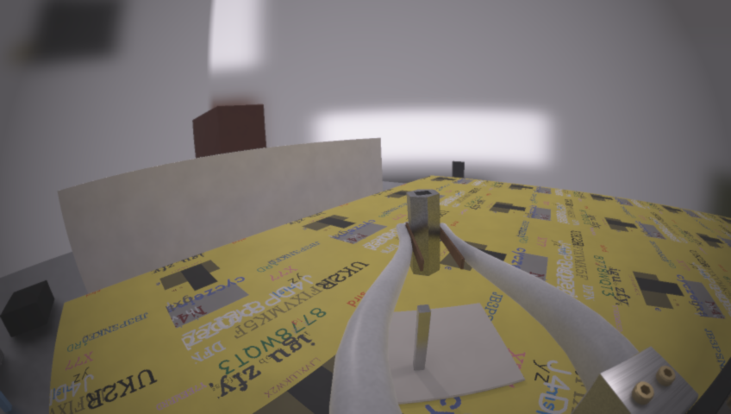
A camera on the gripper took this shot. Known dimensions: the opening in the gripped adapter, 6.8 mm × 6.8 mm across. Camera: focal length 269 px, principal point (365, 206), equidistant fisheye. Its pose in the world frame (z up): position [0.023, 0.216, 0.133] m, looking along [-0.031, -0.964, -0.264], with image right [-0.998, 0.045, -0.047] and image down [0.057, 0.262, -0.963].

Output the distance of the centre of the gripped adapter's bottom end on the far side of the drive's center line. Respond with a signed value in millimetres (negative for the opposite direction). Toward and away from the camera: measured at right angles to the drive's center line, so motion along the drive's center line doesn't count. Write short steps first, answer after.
Lower end at (424, 268), drive at (424, 307)
Gap along the axis ≈ 20.3 mm
Pushed straight on, it lands at (422, 302)
Its miss has a component of 5.3 px away from the camera
Scale that way ≈ 1.13 px/mm
Offset = 5.3 / 1.13 = 4.7 mm
Answer: 4.7

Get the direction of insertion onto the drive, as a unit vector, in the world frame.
[0.00, 0.00, -1.00]

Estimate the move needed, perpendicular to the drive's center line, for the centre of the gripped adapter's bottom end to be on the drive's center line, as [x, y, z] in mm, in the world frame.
[0.4, 4.7, 0.0]

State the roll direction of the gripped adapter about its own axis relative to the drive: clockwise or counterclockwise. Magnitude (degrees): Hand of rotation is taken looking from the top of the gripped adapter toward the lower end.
Counterclockwise, 3°

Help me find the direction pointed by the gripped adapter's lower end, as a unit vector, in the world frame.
[-0.06, -0.02, -1.00]

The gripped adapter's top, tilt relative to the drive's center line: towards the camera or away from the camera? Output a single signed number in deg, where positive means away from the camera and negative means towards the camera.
-2

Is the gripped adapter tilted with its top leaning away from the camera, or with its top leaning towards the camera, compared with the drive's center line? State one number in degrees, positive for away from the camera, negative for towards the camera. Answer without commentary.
-2

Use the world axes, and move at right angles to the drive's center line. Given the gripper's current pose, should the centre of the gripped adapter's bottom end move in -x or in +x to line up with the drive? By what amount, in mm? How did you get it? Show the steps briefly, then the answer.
Move right ≈ 0.9 mm, along [-0.96, 0.27, 0.00]
Move away from the camera ≈ -4.7 mm, along [-0.27, -0.96, 0.00]
x: 0.9 × -0.96 + -4.7 × -0.27 = 0.4 mm
Answer: +x, 0.4 mm

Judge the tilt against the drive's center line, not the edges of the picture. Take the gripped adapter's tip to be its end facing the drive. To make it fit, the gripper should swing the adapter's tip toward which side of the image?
Left

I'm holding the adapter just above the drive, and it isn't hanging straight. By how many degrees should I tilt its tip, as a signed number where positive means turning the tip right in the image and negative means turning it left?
-3°

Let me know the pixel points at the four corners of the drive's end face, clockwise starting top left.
(418, 305), (428, 304), (430, 310), (419, 311)

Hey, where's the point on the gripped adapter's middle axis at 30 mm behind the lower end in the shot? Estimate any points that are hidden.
(423, 210)

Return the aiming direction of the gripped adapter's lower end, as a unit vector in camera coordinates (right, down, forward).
[0.10, 0.95, 0.28]

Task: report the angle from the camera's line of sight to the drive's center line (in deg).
53°

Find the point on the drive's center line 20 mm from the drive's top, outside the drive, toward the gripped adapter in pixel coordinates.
(426, 273)

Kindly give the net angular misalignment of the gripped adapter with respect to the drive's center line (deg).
3°
